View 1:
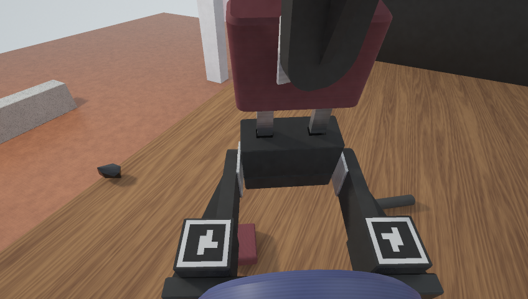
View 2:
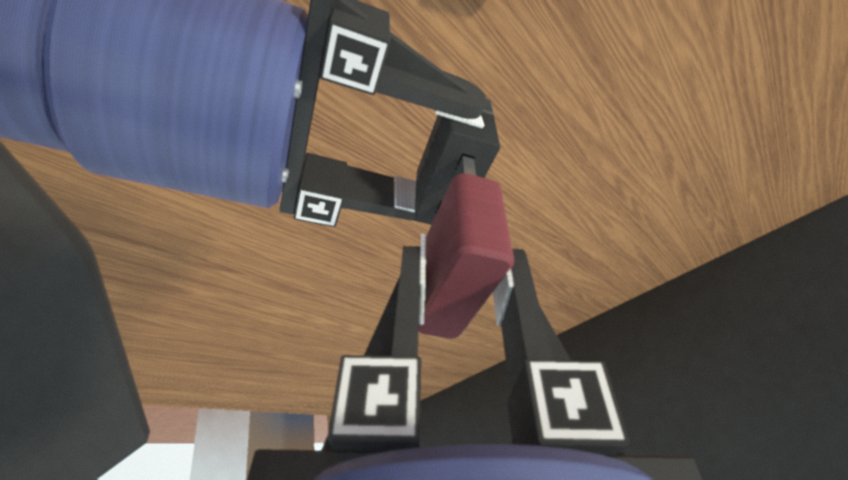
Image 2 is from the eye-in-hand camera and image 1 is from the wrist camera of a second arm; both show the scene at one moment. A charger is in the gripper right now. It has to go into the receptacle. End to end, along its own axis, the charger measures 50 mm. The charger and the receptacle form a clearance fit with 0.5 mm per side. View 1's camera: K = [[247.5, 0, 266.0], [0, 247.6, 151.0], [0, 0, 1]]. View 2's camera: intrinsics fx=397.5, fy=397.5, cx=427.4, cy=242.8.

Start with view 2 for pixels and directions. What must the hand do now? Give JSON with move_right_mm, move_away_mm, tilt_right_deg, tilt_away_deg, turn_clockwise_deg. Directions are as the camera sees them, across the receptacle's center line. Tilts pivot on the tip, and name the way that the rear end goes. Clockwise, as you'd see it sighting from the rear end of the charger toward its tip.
{"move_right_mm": 0.0, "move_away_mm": 0.0, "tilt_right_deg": 0, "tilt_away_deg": 0, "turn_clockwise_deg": 0}

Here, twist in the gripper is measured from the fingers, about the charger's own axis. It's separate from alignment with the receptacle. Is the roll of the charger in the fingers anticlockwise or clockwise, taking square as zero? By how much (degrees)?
Clockwise, 16°
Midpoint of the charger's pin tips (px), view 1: (290, 131)
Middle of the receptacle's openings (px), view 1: (290, 132)
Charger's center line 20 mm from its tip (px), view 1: (295, 94)
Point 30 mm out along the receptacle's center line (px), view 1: (298, 70)
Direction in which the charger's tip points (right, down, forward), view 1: [-0.01, 0.60, 0.80]
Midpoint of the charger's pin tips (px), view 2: (453, 187)
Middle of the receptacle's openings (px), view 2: (453, 187)
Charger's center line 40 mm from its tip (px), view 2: (457, 273)
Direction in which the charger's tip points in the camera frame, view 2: [0.01, -0.73, 0.68]
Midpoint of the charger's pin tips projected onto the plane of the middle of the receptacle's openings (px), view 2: (453, 187)
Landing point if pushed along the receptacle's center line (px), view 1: (290, 132)

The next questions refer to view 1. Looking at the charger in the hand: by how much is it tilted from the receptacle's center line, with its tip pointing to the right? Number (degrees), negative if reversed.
0
